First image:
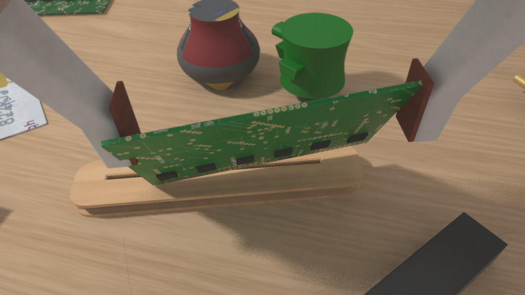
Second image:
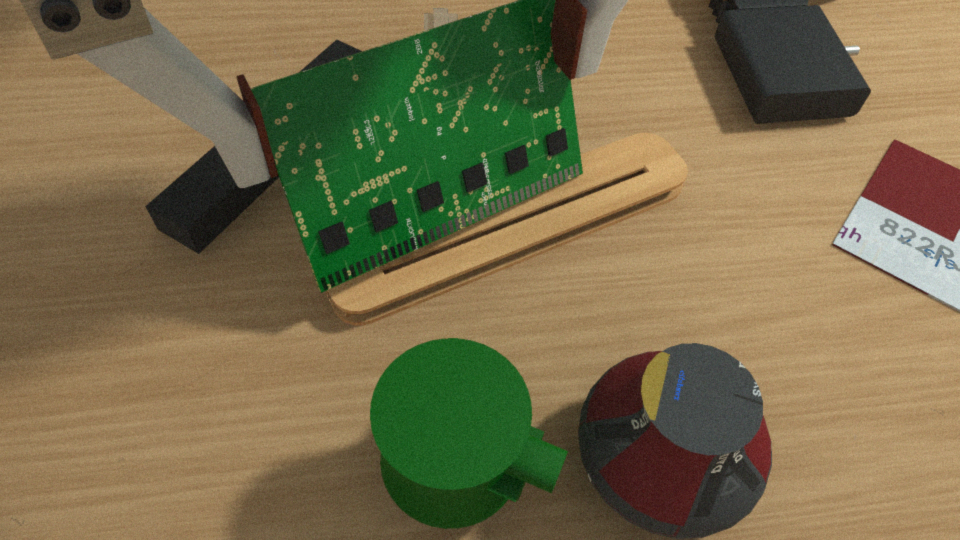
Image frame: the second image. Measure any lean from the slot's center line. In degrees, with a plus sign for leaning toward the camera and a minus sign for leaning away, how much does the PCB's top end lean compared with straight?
-25°
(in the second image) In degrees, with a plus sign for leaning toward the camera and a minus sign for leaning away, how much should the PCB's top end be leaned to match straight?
+25°
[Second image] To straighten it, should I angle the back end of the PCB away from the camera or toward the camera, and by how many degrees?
Toward the camera, 25 degrees
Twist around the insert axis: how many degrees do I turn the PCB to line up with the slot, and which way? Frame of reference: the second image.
7°, clockwise
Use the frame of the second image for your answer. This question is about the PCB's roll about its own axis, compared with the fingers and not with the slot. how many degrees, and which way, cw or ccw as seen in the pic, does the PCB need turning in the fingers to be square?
7° cw
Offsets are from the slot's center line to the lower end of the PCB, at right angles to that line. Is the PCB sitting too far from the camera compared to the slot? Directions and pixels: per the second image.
No
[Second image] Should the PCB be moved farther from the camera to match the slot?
Yes
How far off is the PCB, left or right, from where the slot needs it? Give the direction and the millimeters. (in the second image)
17 mm left
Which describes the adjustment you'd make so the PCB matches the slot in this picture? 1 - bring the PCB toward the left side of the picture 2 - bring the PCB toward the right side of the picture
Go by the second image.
2
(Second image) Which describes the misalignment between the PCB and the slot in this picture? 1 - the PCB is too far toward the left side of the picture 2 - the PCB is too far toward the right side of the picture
1
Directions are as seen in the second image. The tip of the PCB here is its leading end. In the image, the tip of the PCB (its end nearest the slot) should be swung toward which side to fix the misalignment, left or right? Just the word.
left
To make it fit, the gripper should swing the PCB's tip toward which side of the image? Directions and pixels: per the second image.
Left
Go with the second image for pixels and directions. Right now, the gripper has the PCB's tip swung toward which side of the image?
Right
